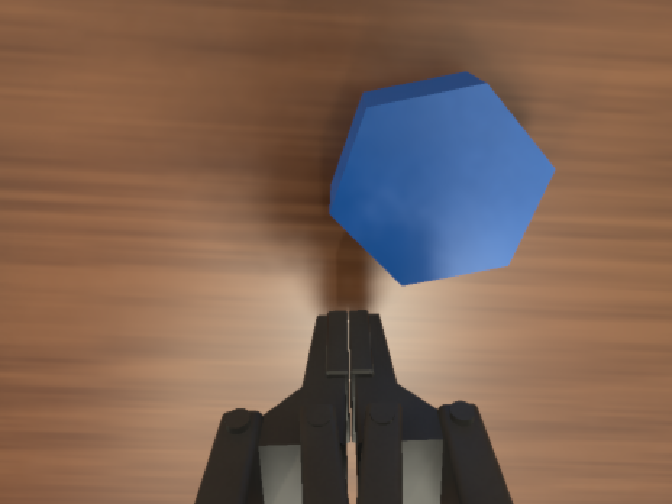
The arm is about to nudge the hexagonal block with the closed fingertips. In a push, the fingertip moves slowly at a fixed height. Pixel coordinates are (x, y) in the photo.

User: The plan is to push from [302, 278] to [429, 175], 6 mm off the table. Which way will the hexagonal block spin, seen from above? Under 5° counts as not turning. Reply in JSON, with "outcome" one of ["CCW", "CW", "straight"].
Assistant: {"outcome": "straight"}
